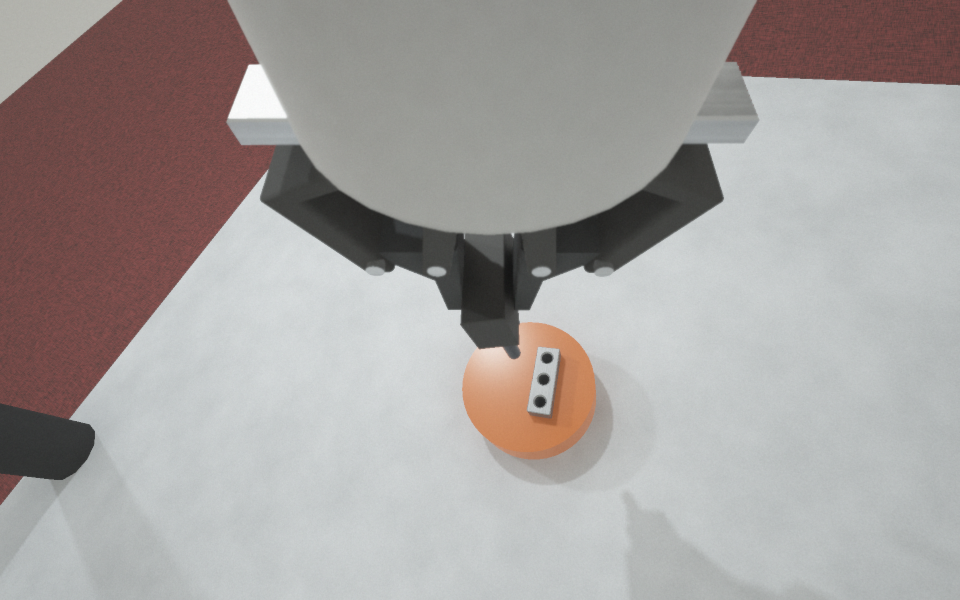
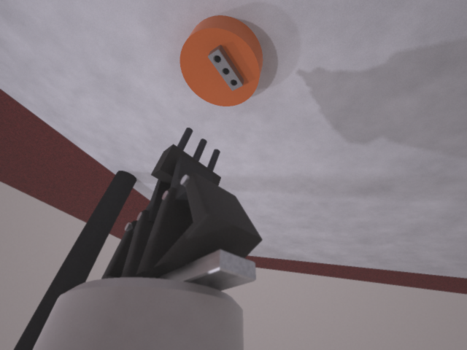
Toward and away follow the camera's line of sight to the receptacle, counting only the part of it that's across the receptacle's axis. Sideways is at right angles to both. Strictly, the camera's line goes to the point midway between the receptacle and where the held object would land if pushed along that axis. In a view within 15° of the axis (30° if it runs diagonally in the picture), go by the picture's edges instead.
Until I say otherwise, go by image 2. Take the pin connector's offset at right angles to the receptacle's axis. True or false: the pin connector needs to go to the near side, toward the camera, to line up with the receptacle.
True
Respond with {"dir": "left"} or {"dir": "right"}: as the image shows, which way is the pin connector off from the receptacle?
{"dir": "right"}
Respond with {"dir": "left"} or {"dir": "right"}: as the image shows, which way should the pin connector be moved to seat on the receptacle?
{"dir": "left"}
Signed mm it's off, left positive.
-3 mm
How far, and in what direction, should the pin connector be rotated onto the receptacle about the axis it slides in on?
12.0 degrees clockwise
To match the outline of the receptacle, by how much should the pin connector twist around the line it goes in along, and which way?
Clockwise, 12.0°.
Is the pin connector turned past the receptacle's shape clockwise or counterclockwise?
counterclockwise
